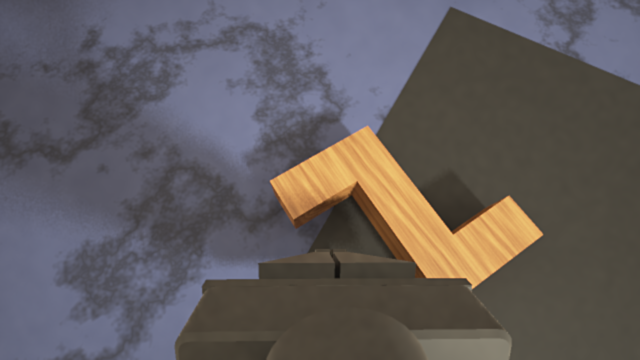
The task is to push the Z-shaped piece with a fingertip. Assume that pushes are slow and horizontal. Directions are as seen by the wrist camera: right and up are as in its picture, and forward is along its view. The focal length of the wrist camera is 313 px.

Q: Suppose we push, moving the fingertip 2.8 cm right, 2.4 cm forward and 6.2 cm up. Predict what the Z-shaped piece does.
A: It slides, and turns clockwise by about 20° (seen from above).

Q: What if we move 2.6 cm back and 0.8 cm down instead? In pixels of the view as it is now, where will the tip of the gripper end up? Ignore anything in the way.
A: (332, 288)

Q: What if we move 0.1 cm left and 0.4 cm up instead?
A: (329, 249)
